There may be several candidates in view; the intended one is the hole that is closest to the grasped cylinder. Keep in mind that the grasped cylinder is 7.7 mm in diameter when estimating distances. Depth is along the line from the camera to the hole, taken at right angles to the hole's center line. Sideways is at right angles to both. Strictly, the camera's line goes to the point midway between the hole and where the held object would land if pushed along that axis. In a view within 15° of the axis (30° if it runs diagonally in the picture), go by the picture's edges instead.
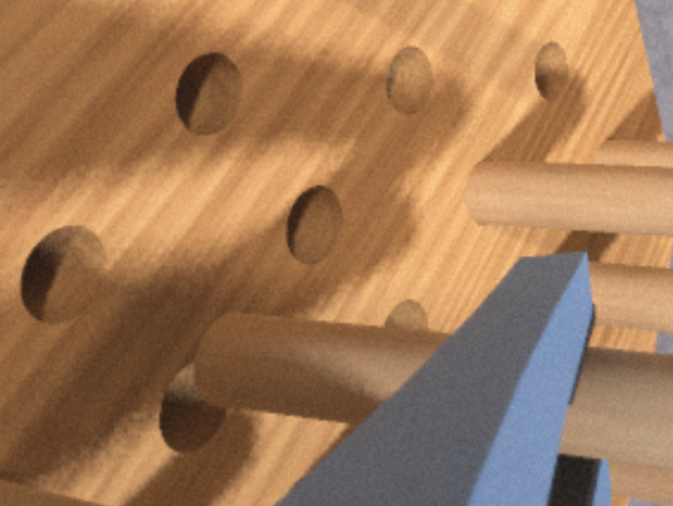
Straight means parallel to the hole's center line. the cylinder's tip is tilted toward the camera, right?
yes
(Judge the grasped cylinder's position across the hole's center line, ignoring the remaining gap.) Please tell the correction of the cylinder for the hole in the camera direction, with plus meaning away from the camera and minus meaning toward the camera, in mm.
+4.6 mm
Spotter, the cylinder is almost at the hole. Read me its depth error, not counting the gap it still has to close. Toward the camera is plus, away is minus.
+4.6 mm
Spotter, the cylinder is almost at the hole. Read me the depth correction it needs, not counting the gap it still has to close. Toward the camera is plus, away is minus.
-4.6 mm
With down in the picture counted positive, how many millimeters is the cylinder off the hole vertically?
-4.2 mm
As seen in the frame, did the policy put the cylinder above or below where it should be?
Above
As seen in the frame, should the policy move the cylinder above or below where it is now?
Below
